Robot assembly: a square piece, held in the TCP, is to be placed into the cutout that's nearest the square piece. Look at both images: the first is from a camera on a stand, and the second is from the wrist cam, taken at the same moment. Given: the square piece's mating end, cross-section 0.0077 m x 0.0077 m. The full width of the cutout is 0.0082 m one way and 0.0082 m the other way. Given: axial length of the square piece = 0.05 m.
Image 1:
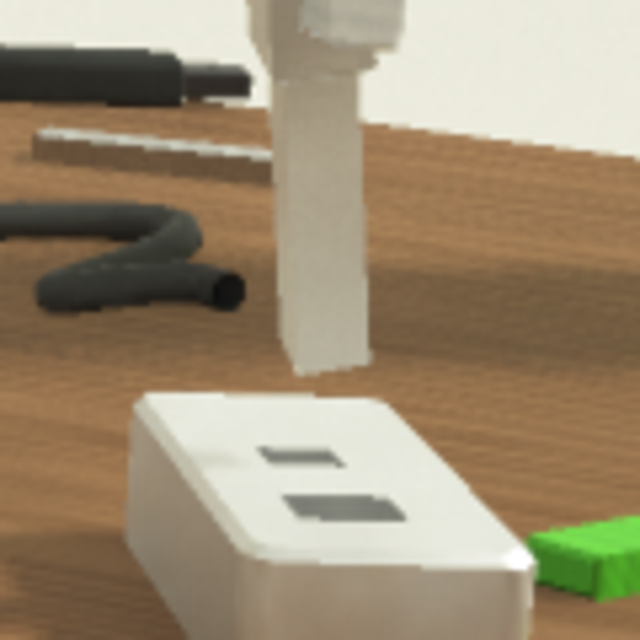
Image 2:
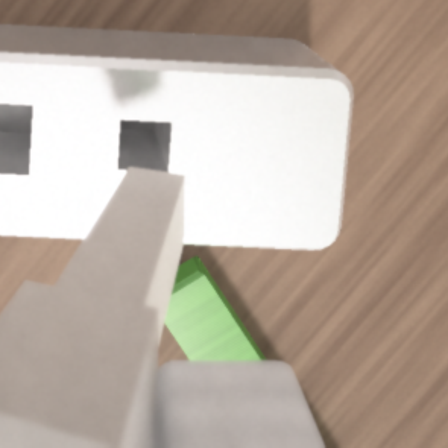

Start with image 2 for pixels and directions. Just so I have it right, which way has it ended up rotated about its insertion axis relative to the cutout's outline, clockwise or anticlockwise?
Anticlockwise

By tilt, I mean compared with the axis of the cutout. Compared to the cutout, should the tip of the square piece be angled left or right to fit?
Left.

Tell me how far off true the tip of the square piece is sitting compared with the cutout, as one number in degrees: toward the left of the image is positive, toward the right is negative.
-14°

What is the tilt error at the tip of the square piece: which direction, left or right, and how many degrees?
Right, 14°

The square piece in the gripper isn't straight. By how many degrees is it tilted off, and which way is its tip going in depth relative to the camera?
17°, tip away from the camera

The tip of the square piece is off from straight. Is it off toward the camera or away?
away

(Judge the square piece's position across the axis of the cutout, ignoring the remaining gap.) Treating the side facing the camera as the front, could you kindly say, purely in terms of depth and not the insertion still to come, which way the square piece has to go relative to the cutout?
Toward the front

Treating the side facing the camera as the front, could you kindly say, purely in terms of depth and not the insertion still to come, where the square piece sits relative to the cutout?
Behind it

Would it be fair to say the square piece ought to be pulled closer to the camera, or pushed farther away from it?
pulled
